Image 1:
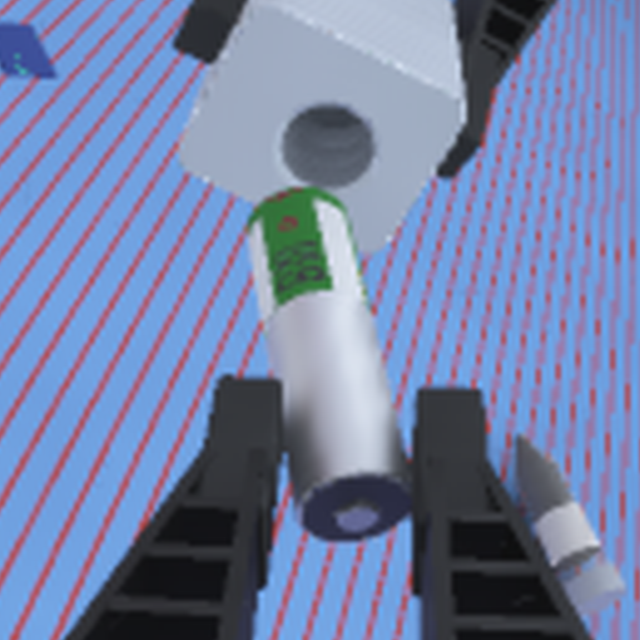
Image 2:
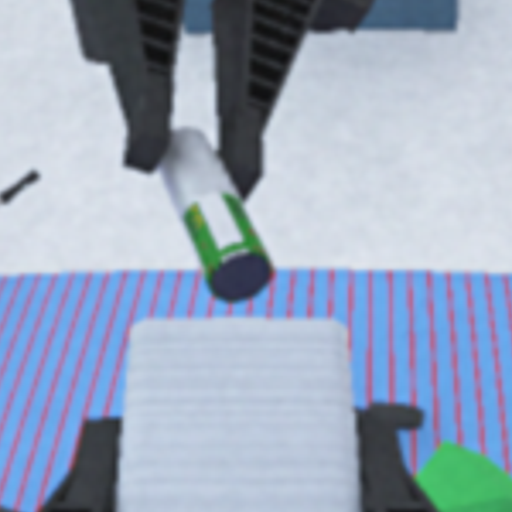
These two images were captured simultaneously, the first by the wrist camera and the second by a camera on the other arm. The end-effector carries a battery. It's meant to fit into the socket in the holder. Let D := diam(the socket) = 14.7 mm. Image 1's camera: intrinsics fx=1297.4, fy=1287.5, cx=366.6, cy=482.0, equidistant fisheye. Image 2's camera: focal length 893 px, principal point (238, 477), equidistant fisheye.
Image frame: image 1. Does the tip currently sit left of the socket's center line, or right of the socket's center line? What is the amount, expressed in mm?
3 mm left
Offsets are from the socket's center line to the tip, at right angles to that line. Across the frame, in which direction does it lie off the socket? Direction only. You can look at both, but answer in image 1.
left
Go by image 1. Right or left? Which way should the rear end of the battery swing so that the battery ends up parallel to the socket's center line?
left
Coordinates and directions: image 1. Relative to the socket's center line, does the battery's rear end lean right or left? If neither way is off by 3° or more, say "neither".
right
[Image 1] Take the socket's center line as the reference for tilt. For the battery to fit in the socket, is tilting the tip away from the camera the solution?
Yes
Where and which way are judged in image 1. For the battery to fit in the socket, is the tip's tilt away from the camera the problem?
No
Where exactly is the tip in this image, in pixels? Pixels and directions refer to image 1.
(296, 223)
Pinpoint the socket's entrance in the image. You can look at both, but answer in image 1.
(327, 151)
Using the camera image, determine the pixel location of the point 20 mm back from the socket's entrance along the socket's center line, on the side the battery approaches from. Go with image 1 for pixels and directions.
(320, 207)
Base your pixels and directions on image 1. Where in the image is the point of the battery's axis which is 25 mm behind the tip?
(323, 352)
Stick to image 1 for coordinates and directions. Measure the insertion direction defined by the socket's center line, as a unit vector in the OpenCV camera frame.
[0.02, -0.63, 0.78]
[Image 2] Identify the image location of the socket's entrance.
(226, 376)
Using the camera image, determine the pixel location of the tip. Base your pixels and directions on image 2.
(241, 278)
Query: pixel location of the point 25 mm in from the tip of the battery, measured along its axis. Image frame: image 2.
(208, 208)
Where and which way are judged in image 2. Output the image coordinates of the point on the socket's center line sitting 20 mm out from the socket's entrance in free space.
(227, 294)
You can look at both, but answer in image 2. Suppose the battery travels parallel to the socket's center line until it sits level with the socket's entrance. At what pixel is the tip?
(241, 380)
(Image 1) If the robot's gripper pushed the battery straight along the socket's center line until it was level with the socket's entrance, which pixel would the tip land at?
(307, 150)
